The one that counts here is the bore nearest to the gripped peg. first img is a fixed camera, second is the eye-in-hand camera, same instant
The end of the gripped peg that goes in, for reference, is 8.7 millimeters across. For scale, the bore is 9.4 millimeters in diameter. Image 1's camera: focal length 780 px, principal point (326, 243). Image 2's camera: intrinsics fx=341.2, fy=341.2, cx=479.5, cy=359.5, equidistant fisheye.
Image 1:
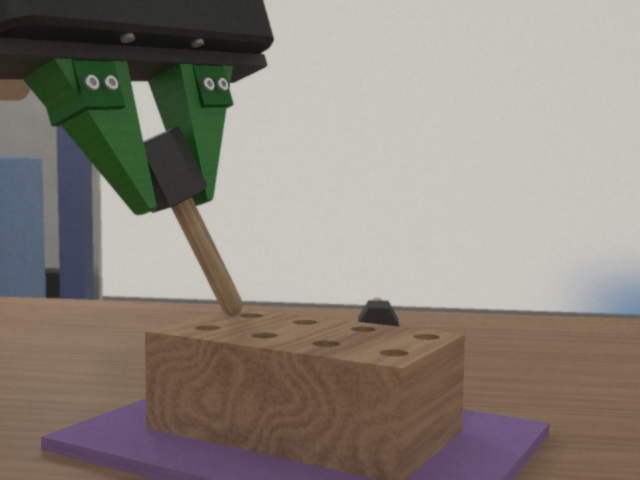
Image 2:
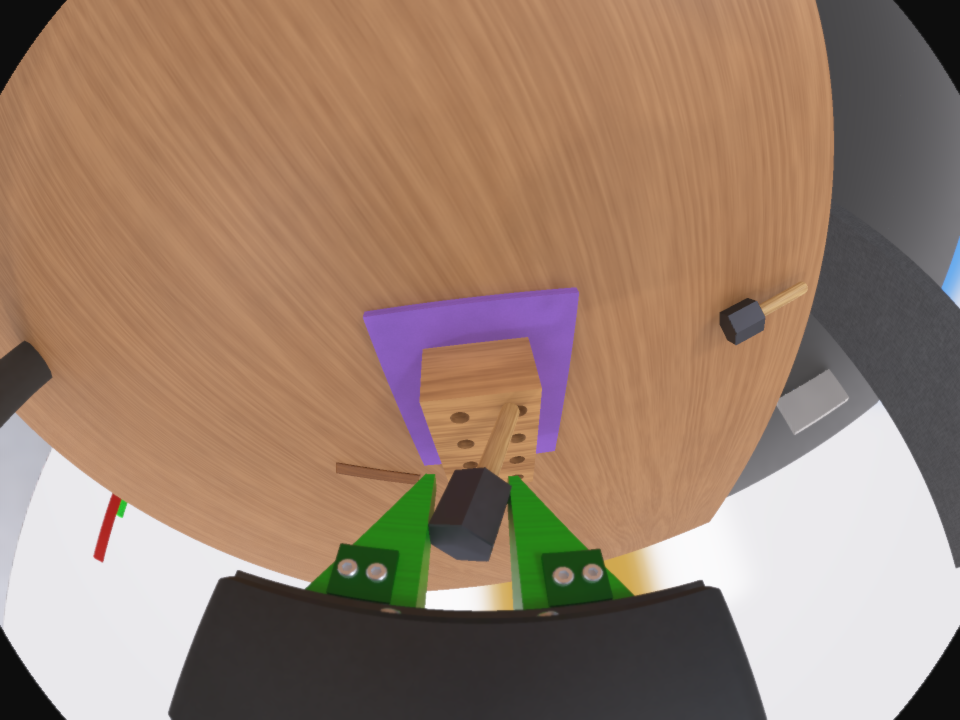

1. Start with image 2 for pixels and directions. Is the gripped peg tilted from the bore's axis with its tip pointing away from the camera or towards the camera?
away
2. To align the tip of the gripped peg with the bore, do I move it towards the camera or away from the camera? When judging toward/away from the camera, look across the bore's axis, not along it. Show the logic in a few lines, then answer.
Image 2: tip at (511, 406), bore at (517, 411)
Image 1: tip at (236, 313), bore at (251, 315)
Let g be the gap along the axis, d the offset away from image 2's camera, and s the offset to the right in image 2
s ≈ -2.3 mm
In image 2 it looks -2.6 mm out along the axis: 0.81 g + 0.59 d + 0.01 s = -2.6
In image 1 it looks -5.8 mm across the axis (right is positive): 0.88 d + 0.48 s = -5.8
Solving: g = 0.7 mm, d = -5.3 mm
Final answer: away
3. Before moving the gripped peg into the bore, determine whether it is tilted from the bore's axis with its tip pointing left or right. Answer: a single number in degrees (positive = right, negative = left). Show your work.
Tip at (511, 406)
50 mm back along its center line: (481, 487)
If it were straight, that would be at (528, 507)
The difference has a component of 40.9 px left
At about 2.71 px/mm, that's 40.9 / 2.71 = 15.1 mm
Its tail end leans asin(15.1 / 50) = 18° that way, so its tip points right
Final answer: +18
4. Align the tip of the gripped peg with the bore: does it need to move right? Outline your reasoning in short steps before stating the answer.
Tip at (511, 406), bore at (517, 411)
Gap along the axis ≈ 0.6 mm
Pushed straight in, it lands at (511, 405)
Its miss has a component of 4.9 px left
Scale that way ≈ 2.11 px/mm
Offset = 4.9 / 2.11 = 2.3 mm
Final answer: yes
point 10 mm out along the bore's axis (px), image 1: (251, 290)
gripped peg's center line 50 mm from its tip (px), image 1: (180, 200)
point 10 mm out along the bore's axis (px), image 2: (520, 428)
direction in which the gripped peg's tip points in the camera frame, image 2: [0.28, -0.47, 0.84]
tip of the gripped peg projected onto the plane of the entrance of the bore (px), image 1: (236, 315)
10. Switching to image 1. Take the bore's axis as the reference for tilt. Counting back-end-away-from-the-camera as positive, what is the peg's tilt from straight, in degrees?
-7 degrees
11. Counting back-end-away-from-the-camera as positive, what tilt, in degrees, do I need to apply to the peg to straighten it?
7 degrees
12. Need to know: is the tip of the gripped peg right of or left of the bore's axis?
left
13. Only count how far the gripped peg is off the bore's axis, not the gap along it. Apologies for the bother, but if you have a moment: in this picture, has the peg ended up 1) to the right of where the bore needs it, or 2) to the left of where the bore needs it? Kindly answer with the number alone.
2
